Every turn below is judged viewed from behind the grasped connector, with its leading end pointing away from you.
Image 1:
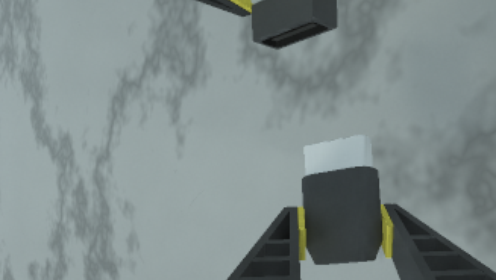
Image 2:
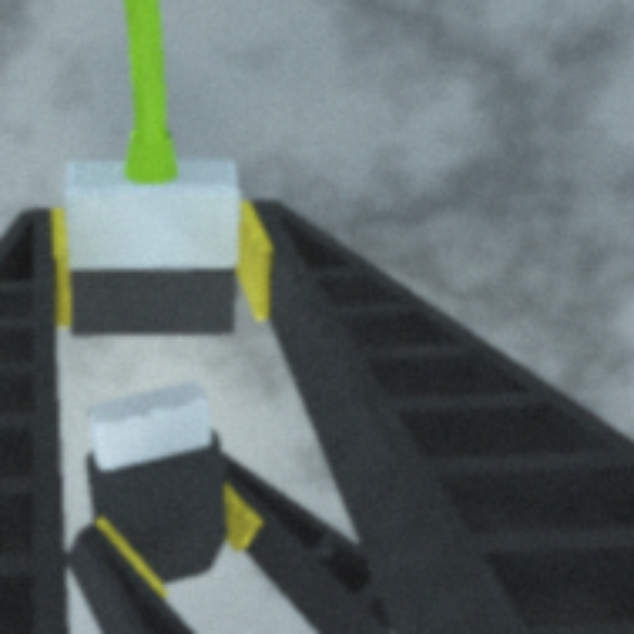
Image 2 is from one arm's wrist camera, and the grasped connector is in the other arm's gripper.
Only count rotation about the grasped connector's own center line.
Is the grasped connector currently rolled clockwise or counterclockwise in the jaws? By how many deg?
Counterclockwise, 29°
